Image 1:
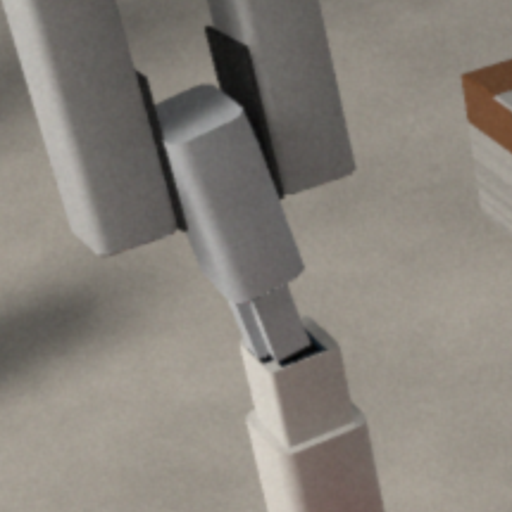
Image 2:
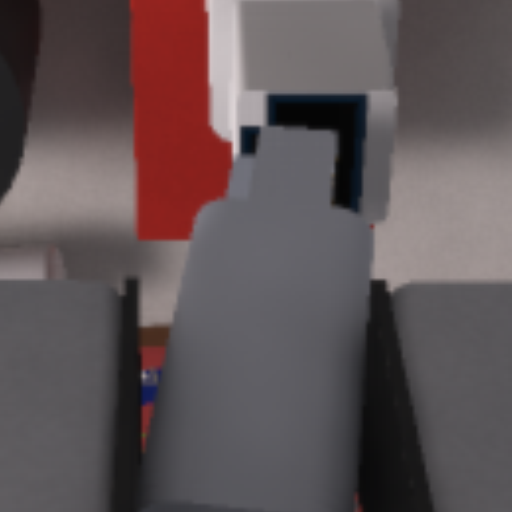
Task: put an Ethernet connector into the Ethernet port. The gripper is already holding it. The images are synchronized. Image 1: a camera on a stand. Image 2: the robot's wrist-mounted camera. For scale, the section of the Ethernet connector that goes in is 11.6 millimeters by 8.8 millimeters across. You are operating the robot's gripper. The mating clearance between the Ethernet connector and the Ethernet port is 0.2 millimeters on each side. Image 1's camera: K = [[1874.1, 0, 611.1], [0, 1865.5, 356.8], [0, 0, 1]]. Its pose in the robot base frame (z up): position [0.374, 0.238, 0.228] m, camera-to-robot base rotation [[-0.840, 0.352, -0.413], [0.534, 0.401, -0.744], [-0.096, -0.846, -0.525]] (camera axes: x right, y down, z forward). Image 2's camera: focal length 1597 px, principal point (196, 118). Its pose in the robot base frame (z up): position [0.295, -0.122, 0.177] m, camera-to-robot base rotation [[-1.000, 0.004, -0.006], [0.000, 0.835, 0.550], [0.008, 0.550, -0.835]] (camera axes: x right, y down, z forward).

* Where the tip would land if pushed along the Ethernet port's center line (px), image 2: (295, 169)
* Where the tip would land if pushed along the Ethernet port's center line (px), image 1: (283, 349)
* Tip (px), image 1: (281, 340)
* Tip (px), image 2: (296, 181)

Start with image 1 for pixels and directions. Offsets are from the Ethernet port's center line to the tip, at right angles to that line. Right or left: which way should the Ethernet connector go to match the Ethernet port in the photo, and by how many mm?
Right, 1.3 mm

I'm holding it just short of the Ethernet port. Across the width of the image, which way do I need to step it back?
To the right.
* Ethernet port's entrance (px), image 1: (289, 343)

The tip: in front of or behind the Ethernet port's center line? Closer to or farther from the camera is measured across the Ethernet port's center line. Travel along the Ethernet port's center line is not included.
In front

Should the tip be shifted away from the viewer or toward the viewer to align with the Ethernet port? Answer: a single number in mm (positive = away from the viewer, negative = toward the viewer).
1.6
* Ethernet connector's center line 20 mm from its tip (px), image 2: (275, 330)
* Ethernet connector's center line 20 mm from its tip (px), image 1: (244, 247)
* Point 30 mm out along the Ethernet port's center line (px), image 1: (256, 193)
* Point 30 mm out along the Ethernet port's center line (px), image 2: (342, 393)

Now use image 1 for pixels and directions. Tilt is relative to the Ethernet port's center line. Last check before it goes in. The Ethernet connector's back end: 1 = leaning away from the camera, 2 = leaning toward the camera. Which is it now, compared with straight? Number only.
2

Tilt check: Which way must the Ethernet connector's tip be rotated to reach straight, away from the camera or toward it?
The tip must be rotated 3° toward the camera.

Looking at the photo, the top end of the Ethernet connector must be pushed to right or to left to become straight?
right

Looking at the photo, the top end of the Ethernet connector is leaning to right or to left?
left
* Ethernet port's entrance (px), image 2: (314, 158)
